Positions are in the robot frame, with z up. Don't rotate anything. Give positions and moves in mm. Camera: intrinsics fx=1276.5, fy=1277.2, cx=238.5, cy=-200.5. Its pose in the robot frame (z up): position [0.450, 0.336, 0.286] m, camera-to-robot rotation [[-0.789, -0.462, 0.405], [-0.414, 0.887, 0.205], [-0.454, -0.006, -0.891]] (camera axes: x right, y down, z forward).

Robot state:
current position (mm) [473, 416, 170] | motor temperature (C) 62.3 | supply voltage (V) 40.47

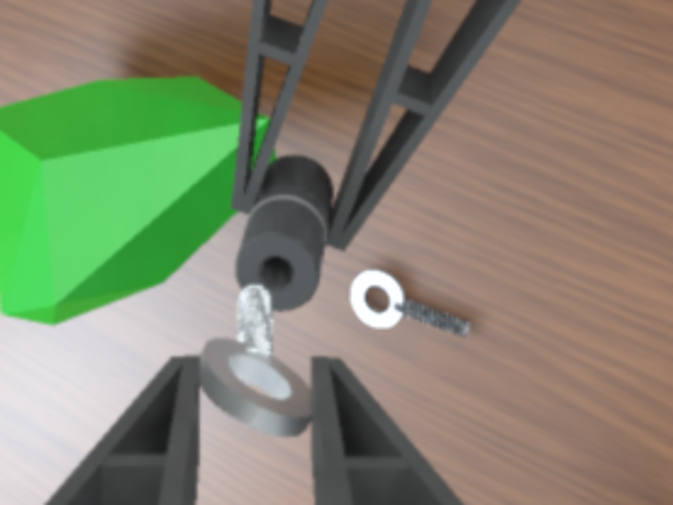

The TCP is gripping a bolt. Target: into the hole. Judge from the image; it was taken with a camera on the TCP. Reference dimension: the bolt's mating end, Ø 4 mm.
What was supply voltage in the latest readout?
40.47 V
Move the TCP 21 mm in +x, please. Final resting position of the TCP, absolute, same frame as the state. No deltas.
[494, 416, 170]
